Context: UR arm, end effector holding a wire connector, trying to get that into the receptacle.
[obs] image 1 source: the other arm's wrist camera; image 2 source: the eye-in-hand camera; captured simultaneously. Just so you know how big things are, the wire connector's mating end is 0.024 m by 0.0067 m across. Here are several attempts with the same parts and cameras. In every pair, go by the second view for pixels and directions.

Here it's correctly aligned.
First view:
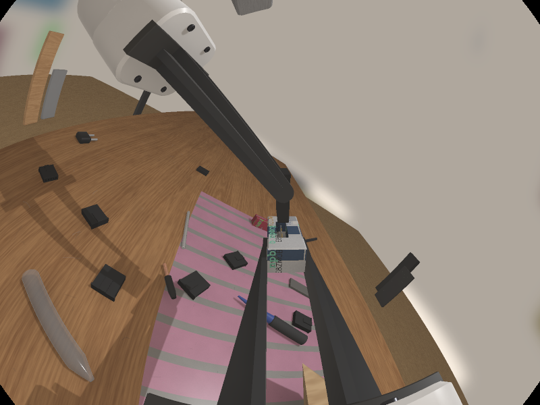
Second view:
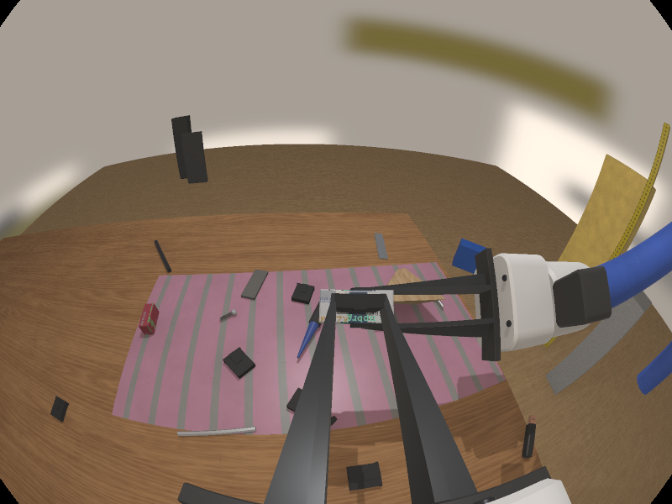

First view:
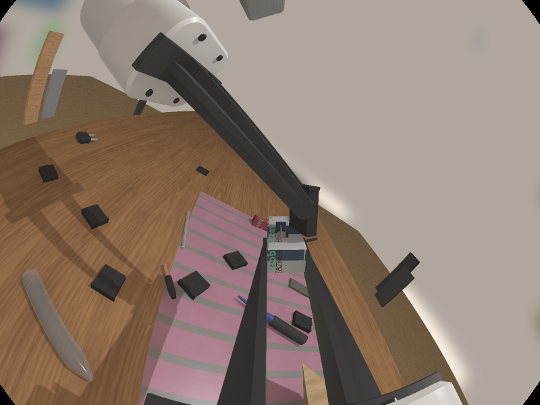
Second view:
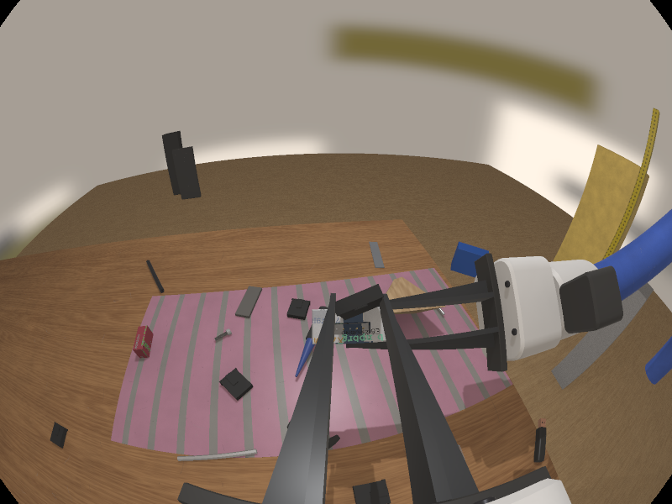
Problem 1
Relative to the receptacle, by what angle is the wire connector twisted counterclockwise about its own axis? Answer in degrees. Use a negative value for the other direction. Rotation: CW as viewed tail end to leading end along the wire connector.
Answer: 19

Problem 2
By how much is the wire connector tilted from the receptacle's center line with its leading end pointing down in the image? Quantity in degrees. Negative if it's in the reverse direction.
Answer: 0

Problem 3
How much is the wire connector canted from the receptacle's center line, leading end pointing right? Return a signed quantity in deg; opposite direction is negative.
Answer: 8

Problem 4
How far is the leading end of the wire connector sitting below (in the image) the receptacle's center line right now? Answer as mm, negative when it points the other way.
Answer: -12

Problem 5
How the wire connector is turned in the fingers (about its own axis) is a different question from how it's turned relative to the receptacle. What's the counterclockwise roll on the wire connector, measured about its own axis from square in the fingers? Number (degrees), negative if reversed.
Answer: 22

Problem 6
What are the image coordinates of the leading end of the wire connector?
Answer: (361, 307)

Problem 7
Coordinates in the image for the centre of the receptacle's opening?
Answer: (350, 328)

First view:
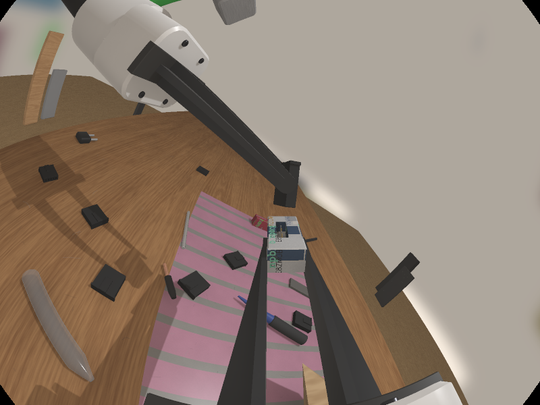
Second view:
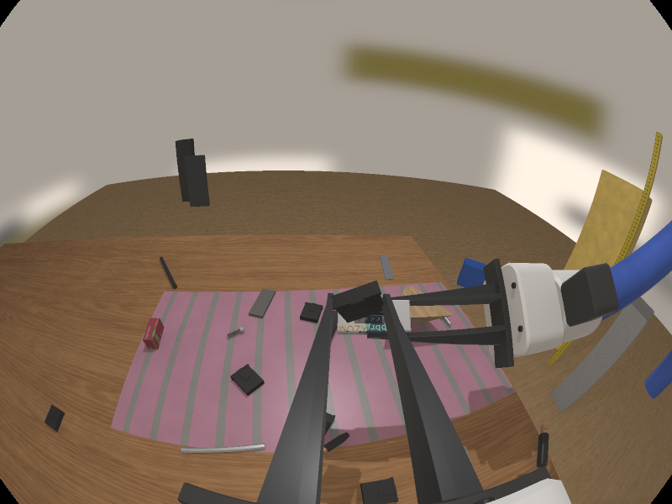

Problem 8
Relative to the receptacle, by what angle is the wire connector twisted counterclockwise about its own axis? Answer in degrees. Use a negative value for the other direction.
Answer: 16

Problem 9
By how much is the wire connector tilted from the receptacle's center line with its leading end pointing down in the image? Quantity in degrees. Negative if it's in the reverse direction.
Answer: 7

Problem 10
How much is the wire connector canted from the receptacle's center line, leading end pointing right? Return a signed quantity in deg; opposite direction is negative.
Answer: 16

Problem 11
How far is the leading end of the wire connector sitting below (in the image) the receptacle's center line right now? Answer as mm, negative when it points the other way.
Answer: -1

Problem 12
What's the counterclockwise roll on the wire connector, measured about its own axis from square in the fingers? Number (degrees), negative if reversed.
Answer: 15

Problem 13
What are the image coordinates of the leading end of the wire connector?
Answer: (365, 311)

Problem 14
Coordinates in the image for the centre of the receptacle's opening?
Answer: (373, 318)

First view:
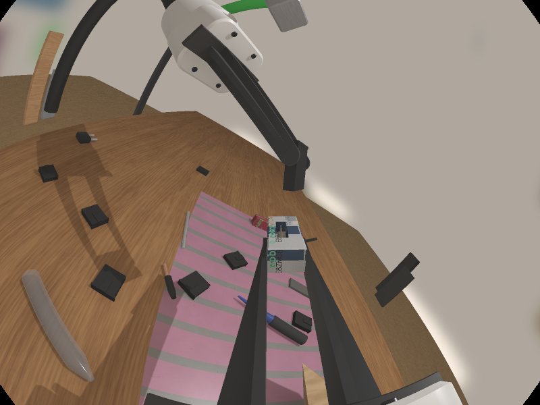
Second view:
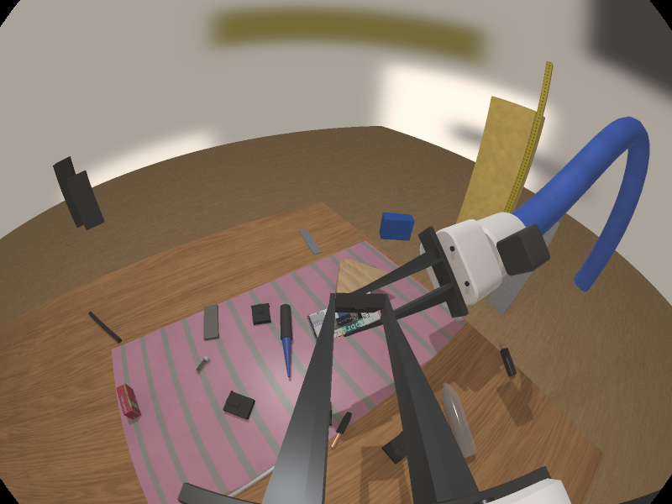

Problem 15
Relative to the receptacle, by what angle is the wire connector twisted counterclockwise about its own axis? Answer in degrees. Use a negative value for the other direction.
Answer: -23

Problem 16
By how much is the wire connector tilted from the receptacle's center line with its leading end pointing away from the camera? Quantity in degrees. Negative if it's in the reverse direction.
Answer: 9

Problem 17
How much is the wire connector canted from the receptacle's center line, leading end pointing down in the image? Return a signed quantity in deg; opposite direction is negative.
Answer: 4

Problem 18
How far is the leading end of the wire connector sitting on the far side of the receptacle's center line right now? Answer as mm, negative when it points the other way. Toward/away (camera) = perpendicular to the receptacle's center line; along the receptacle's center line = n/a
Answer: -1

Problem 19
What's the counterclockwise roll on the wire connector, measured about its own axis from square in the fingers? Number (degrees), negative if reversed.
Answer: 0

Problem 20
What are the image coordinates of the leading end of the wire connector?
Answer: (353, 307)

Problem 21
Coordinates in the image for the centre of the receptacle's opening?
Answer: (346, 320)
